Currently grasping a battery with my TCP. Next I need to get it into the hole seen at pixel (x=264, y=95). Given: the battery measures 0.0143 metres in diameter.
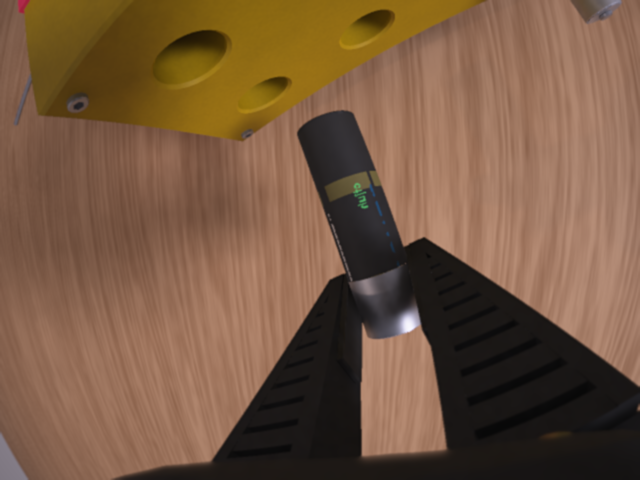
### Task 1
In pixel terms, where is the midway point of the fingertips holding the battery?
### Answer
(382, 270)

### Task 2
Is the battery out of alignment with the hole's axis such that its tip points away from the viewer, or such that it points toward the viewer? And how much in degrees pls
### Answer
Away, 5 deg

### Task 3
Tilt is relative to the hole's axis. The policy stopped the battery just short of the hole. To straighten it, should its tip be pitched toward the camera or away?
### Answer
Its tip should be pitched toward the camera.

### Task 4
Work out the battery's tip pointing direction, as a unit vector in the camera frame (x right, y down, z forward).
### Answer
[-0.33, -0.94, 0.04]

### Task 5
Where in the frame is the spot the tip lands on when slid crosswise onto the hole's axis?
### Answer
(295, 151)

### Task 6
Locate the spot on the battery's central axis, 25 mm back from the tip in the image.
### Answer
(362, 223)

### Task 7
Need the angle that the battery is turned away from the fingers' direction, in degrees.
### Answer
65 deg

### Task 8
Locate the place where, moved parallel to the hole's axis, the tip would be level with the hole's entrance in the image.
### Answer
(288, 64)

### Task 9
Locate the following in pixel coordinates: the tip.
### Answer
(325, 124)

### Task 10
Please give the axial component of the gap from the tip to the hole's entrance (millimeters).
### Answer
18.6 mm

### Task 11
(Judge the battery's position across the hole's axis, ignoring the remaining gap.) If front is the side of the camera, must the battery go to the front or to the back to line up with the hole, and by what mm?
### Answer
To the back, 9.5 mm.

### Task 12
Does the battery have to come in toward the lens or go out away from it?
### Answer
out

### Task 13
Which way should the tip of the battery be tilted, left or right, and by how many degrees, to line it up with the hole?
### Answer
Left, 9 degrees

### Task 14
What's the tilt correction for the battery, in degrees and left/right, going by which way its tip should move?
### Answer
9° left

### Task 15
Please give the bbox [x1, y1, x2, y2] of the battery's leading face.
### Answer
[296, 109, 353, 137]
